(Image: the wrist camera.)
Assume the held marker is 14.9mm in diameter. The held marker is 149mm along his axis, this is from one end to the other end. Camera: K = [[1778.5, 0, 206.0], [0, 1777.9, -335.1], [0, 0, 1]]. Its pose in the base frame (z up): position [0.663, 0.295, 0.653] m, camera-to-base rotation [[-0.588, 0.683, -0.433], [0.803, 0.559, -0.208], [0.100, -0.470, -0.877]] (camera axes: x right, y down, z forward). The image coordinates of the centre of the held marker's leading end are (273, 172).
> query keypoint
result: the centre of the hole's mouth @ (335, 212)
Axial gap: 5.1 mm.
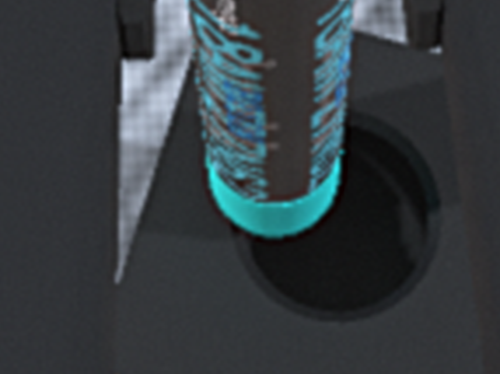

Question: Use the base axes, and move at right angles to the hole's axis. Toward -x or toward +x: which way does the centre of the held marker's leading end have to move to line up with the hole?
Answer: -x
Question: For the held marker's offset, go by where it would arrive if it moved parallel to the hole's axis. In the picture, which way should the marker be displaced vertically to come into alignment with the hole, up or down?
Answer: Down
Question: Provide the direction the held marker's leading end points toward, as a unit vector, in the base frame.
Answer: [-0.04, 0.14, -0.99]
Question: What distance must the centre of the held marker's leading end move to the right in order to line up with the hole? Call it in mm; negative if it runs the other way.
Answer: +7
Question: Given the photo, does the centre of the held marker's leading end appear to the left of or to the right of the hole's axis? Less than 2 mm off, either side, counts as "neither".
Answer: Left
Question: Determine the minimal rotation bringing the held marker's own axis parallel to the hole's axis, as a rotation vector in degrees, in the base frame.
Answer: [2, 1, 0]
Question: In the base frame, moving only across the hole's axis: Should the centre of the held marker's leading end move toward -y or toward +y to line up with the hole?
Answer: +y
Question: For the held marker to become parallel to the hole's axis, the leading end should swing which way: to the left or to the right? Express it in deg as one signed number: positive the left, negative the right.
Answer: -2.1
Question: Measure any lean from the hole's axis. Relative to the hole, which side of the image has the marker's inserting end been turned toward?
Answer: Left
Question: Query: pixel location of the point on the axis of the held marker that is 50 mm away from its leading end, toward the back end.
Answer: (270, 26)
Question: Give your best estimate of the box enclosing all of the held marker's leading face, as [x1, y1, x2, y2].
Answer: [219, 118, 328, 228]
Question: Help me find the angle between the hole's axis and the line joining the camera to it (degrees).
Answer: 14.2°
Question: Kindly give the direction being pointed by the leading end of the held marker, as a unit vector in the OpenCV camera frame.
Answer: [0.04, 0.52, 0.86]
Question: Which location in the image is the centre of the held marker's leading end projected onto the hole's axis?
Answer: (334, 201)
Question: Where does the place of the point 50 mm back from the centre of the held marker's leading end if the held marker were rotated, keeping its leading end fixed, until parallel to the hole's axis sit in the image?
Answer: (251, 25)
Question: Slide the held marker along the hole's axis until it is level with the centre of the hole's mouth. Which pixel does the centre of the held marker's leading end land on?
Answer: (275, 184)
